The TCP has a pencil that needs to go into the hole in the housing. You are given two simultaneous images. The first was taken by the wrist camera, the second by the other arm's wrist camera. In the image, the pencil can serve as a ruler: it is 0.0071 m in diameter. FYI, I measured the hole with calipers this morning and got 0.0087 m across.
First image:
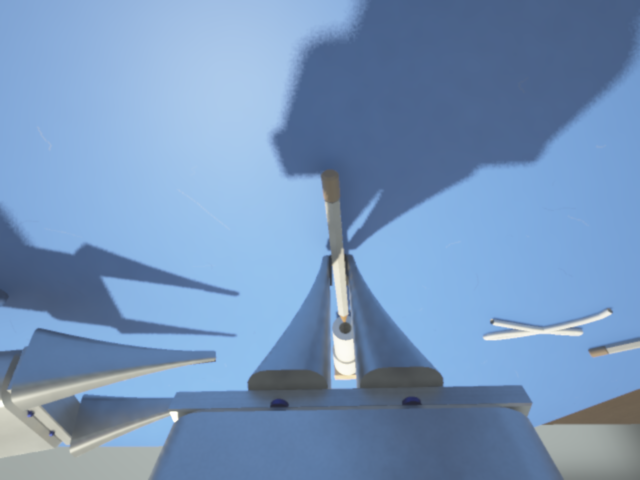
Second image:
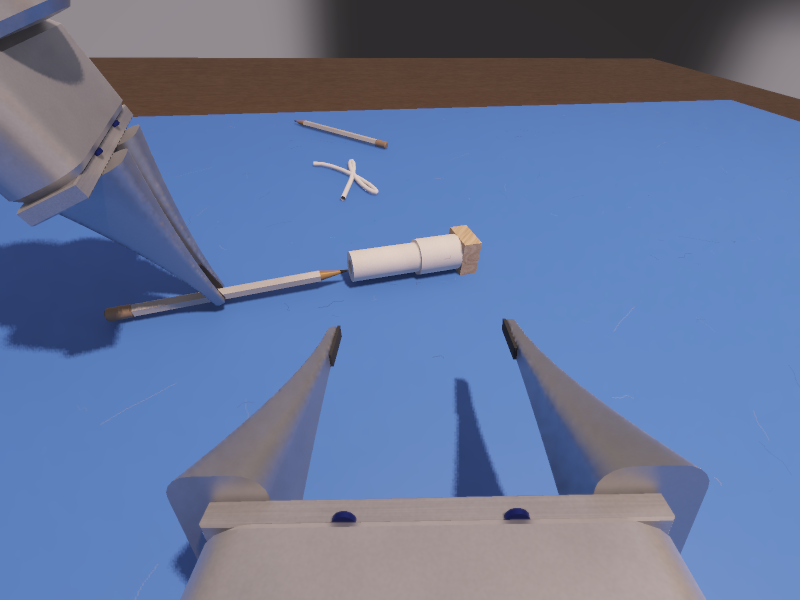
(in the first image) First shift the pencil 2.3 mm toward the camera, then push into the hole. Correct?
Yes. It's already straight, so go ahead.
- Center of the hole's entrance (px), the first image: x=345, y=327
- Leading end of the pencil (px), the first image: x=344, y=323
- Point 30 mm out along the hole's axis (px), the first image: x=344, y=307
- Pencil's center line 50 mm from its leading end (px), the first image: x=340, y=283
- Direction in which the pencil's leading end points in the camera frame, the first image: [0.10, 0.66, 0.75]
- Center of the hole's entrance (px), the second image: x=350, y=266
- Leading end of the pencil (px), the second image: x=346, y=270
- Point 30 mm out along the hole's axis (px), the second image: x=299, y=274
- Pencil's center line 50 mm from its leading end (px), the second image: x=261, y=286
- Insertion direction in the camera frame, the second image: [0.95, -0.17, 0.27]
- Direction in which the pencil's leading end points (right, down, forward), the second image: [0.94, -0.20, 0.26]
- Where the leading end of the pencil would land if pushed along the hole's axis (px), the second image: x=350, y=270
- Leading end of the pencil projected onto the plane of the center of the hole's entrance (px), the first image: x=344, y=324
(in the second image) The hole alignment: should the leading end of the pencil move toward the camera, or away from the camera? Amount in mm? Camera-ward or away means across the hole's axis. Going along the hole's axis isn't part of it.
Toward, 1.1 mm
